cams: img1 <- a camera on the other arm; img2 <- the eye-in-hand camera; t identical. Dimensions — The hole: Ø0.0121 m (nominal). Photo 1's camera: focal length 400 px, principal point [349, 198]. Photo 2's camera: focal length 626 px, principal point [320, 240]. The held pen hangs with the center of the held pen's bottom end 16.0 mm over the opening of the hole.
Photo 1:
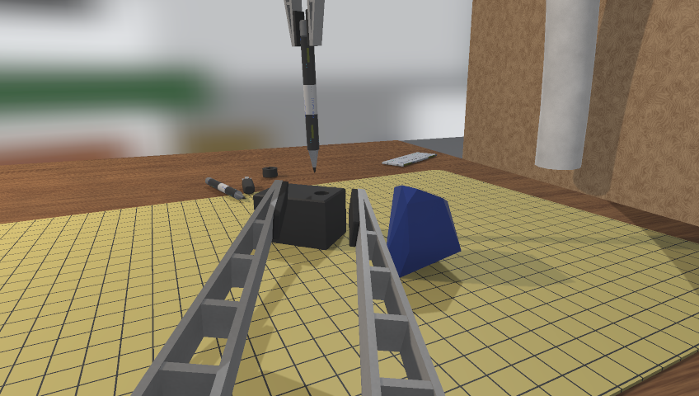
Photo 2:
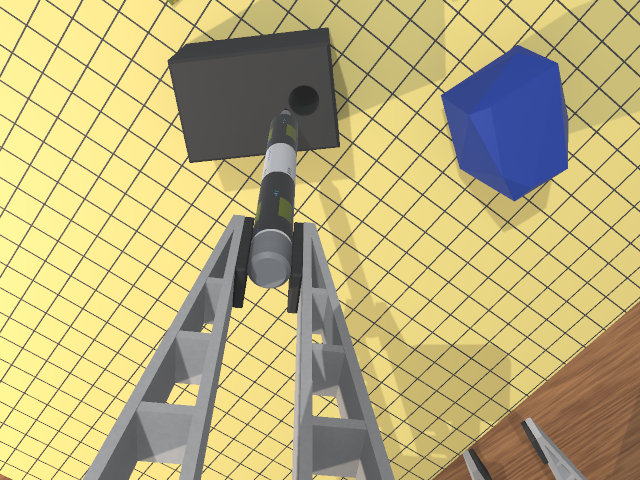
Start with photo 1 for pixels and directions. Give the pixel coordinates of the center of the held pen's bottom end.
[314, 172]
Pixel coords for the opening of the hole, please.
[321, 192]
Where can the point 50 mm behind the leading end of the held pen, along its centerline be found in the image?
[311, 110]
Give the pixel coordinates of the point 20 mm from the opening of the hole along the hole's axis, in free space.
[320, 168]
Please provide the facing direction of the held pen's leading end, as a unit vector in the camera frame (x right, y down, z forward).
[0.03, 0.94, 0.33]
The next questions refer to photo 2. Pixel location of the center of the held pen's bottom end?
[286, 109]
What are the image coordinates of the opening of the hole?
[304, 101]
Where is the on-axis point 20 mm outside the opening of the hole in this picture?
[303, 114]
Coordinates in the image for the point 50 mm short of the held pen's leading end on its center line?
[280, 160]
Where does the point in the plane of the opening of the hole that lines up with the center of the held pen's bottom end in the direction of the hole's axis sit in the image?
[288, 99]
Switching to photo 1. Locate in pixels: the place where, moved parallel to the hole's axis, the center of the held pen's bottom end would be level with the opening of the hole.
[315, 191]
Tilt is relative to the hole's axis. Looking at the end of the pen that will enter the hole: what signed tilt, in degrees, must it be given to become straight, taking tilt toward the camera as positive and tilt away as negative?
3°
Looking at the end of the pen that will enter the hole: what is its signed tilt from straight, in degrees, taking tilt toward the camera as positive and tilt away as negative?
-3°
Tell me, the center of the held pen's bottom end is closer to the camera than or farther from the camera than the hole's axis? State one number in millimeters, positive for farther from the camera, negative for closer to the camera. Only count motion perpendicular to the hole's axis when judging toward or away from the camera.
+4.2
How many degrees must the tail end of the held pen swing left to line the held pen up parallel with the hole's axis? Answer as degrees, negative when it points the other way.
-1
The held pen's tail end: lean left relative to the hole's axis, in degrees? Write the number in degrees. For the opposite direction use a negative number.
+1
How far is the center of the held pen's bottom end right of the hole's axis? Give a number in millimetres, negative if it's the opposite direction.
-5.1
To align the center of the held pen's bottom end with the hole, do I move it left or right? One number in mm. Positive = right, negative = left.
+5.1
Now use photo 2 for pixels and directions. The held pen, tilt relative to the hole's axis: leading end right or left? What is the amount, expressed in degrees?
Left, 1°
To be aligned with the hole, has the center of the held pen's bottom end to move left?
No
